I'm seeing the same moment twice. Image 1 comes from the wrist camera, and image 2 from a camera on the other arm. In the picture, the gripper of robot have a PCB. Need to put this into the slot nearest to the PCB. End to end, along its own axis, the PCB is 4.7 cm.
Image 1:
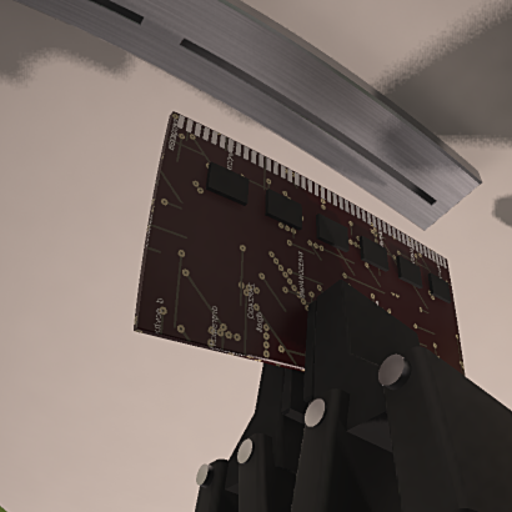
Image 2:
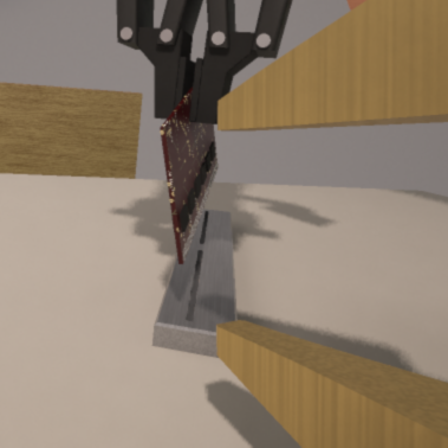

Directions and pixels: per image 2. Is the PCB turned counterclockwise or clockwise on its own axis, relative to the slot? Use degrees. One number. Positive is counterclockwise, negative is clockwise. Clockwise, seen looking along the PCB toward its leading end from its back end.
-6
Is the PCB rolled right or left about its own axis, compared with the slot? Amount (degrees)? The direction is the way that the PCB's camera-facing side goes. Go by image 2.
Left, 6°
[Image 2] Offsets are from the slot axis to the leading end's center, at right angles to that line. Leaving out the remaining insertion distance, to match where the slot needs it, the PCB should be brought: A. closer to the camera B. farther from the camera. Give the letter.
B
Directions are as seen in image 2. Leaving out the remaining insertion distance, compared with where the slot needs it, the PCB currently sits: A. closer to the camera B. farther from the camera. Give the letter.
A
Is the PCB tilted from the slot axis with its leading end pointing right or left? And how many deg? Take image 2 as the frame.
Right, 11°
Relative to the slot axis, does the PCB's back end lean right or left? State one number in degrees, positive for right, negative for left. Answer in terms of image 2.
-11
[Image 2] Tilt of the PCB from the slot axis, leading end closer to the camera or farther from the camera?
Farther
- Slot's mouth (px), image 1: (320, 123)
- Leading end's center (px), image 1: (338, 197)
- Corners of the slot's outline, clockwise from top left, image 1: (189, 41), (433, 198), (428, 202), (185, 47)
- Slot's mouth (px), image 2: (196, 278)
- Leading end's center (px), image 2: (202, 207)
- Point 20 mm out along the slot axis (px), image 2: (200, 232)
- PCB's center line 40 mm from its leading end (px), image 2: (190, 111)
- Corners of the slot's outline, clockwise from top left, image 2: (198, 250), (202, 251), (192, 319), (186, 318)
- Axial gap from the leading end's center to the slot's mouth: 32.0 mm
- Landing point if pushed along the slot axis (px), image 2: (194, 283)
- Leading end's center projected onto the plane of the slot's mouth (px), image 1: (338, 137)
